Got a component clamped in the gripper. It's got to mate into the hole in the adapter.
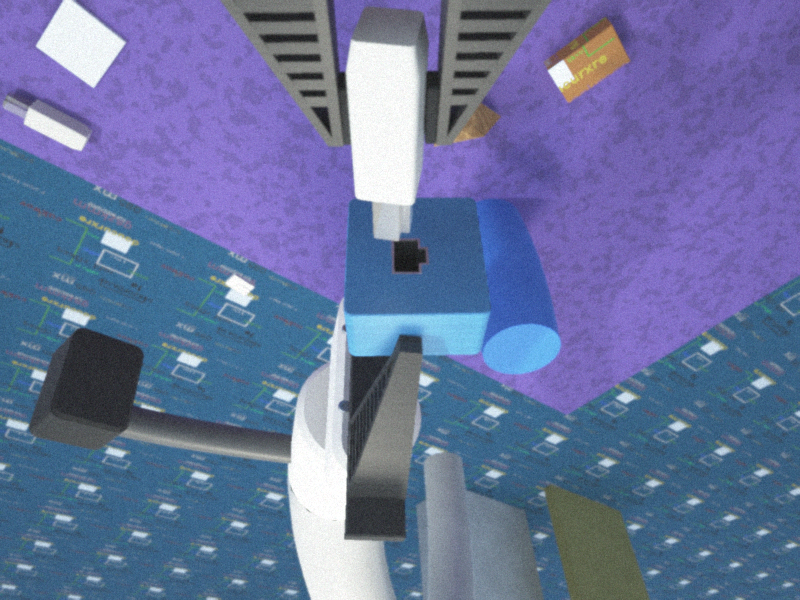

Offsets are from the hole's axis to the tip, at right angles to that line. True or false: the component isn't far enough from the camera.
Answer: True

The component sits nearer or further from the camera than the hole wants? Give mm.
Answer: Nearer, 0.9 mm.

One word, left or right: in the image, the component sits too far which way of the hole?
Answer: left

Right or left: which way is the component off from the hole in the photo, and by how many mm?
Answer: Left, 4.5 mm

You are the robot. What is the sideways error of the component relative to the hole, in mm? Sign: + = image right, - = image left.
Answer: -4.5 mm

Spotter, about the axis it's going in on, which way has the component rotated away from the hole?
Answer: Clockwise

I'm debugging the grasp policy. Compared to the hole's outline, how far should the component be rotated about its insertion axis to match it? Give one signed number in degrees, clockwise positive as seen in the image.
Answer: -11°
